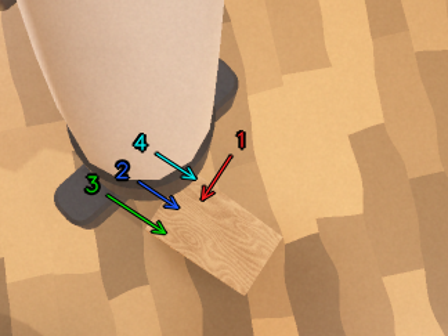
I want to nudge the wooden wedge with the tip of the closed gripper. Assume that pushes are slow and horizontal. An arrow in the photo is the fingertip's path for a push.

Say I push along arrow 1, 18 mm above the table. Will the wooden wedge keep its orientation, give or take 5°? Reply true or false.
false
